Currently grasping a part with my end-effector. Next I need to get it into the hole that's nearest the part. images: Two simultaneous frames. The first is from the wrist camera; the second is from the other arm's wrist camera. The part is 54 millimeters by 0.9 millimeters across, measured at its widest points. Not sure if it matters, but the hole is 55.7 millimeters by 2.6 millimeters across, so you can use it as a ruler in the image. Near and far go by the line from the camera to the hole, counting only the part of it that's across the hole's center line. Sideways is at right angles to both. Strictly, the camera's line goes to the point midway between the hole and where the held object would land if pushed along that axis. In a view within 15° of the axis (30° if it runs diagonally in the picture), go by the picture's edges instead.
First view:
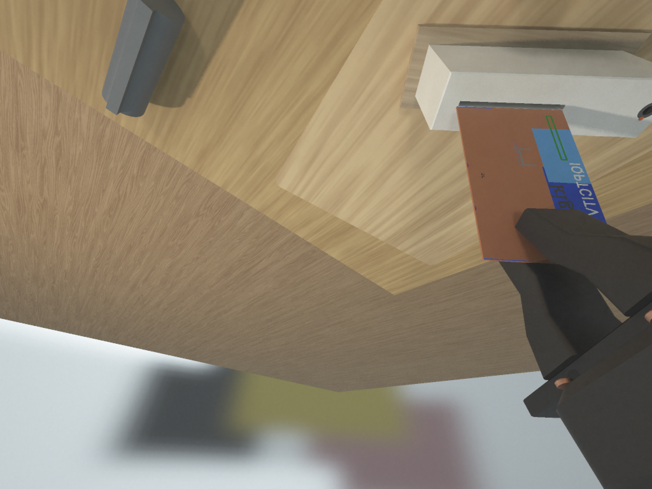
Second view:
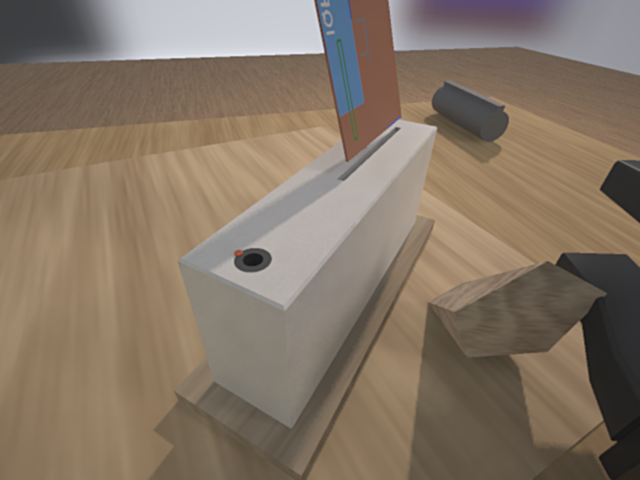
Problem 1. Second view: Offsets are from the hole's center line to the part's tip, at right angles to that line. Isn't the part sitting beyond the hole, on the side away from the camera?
Yes

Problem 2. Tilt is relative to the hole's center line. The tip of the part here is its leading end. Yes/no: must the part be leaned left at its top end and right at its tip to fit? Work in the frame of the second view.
no

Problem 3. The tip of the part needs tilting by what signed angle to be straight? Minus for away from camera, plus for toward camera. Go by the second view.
-6.6°

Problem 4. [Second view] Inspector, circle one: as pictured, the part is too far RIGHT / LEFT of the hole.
Right

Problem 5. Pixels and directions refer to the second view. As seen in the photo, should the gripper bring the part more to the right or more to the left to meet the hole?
It should bring it more to the left.
